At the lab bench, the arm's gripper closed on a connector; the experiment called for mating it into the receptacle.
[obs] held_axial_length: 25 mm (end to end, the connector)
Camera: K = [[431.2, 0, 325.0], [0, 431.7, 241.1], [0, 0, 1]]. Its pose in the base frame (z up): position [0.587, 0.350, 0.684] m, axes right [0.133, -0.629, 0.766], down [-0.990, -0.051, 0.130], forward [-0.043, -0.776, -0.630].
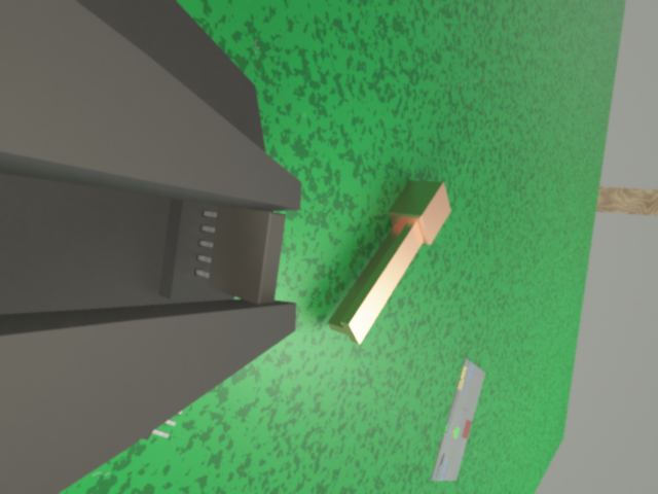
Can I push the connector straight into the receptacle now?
Yes. It's lined up and straight, so guide it straight in.

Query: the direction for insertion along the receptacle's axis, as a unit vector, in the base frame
[0.00, 0.00, -1.00]

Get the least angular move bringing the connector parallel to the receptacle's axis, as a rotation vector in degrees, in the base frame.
[0, 0, 0]

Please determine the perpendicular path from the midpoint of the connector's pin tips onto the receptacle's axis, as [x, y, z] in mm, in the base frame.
[-0.1, 0.0, 0.0]

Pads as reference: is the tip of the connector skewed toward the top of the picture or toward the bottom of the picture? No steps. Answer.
up

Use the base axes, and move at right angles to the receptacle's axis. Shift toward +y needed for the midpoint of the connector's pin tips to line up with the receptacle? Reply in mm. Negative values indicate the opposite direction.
0.0
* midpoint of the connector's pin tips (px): x=202, y=242
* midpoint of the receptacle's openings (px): x=201, y=242
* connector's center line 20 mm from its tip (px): x=257, y=255
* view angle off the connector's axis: 35 deg
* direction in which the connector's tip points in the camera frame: [-0.76, -0.13, 0.63]
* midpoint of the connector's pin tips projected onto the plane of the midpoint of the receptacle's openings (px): x=201, y=242
